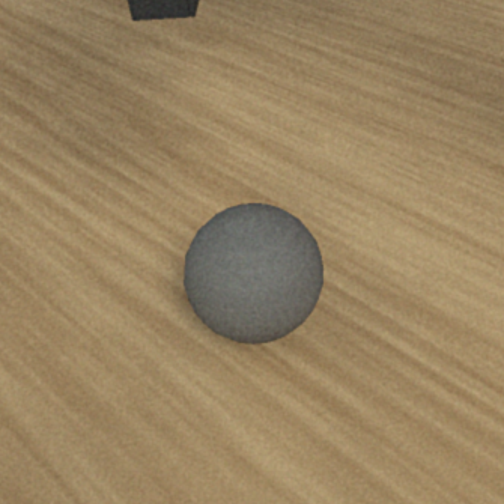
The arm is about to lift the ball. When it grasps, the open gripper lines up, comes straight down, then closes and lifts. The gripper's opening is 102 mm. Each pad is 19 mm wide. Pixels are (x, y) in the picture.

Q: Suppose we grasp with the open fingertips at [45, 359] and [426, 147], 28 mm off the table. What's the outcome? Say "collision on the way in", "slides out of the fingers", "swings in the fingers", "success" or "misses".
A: slides out of the fingers
